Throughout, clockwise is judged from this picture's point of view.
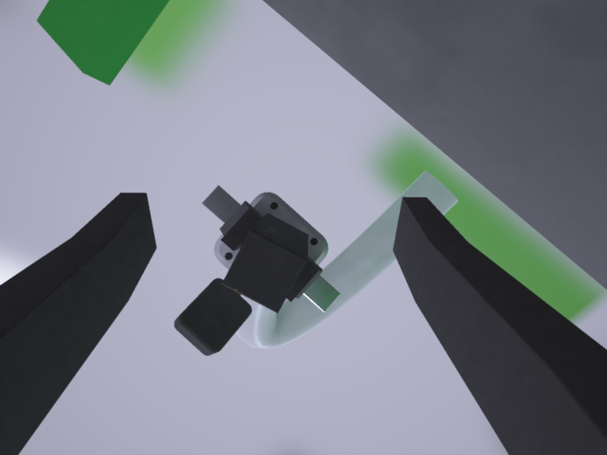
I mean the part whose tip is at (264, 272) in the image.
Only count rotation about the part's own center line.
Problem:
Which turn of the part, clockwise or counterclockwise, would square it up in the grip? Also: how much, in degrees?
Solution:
13° clockwise
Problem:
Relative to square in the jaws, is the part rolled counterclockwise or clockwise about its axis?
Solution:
Counterclockwise
